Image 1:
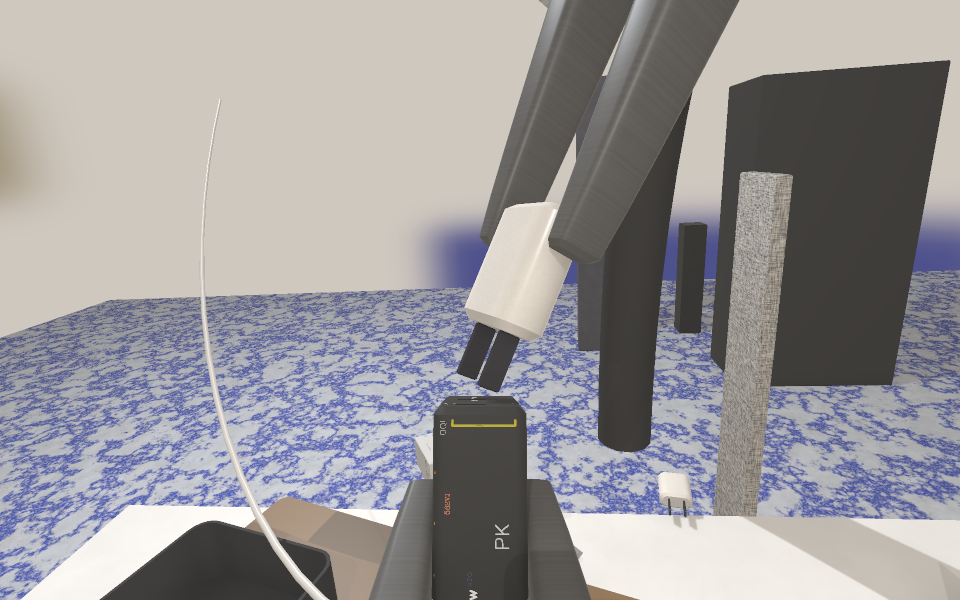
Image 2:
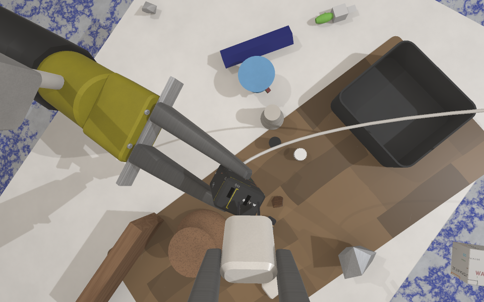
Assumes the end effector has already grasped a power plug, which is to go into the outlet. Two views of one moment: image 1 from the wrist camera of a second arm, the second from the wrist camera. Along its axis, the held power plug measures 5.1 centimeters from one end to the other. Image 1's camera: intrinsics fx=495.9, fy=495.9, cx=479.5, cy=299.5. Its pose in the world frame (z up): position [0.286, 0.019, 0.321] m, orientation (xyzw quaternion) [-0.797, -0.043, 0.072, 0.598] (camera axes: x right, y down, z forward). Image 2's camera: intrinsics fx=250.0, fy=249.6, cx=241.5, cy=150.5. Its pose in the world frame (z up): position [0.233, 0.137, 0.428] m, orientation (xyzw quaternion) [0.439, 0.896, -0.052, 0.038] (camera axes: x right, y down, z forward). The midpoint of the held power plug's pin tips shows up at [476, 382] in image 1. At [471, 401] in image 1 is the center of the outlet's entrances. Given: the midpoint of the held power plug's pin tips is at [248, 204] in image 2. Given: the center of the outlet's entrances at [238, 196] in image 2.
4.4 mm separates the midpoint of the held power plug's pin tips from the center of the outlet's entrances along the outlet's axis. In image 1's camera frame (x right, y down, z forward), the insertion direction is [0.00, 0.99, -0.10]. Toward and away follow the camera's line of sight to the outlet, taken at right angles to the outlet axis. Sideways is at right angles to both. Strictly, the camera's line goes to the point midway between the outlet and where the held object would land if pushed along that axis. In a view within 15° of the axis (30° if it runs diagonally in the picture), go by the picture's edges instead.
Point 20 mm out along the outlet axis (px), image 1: [471, 324]
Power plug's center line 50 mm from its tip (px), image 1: [543, 216]
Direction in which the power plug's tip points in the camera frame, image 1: [-0.38, 0.92, -0.07]
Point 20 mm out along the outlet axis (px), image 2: [244, 208]
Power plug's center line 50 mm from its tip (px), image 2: [248, 273]
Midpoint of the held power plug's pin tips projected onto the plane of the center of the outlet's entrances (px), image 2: [247, 202]
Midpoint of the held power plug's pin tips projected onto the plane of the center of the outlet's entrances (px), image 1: [476, 399]
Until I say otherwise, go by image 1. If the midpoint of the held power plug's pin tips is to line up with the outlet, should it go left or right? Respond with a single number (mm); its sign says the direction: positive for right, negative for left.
-1.3
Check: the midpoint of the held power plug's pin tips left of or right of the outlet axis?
Right
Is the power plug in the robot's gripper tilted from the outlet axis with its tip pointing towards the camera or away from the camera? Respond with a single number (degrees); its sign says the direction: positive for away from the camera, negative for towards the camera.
2
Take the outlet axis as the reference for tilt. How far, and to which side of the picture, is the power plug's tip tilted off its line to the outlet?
22° to the left
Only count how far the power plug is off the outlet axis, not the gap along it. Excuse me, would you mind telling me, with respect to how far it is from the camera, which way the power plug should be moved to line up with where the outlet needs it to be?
Nearer the camera
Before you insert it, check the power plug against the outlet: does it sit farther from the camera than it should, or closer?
Farther
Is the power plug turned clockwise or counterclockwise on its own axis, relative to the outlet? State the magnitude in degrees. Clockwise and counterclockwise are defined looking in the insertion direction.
Counterclockwise, 31 degrees
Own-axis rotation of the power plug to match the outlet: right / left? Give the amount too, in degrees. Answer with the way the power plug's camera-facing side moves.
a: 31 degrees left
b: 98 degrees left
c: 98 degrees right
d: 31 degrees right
a
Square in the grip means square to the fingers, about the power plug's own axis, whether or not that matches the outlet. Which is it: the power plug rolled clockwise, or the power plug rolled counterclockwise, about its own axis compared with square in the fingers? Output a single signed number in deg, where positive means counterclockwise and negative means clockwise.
-1
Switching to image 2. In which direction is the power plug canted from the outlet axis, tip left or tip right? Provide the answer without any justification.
Right
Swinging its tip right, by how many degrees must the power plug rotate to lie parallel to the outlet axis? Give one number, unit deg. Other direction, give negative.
-19
